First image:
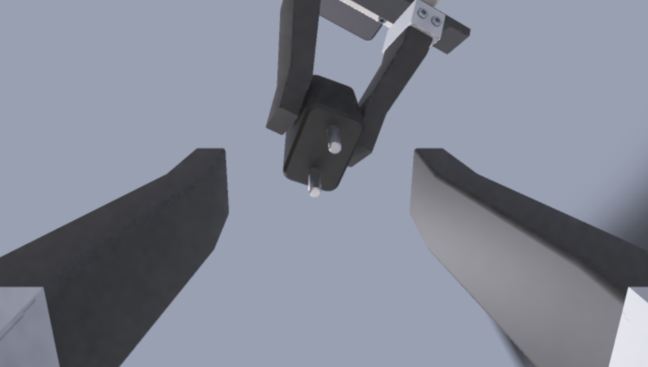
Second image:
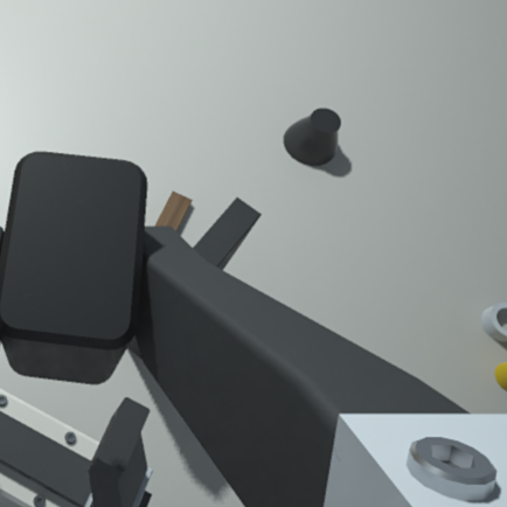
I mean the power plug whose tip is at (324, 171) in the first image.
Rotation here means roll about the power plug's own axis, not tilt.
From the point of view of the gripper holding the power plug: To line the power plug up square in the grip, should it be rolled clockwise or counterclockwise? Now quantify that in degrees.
7 deg counterclockwise
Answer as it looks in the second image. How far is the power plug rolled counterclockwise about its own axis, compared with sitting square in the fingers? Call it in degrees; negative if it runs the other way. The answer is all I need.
-7
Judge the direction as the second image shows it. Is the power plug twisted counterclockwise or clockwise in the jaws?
Clockwise
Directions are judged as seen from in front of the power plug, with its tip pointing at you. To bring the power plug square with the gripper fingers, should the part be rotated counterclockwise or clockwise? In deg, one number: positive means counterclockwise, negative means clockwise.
-7
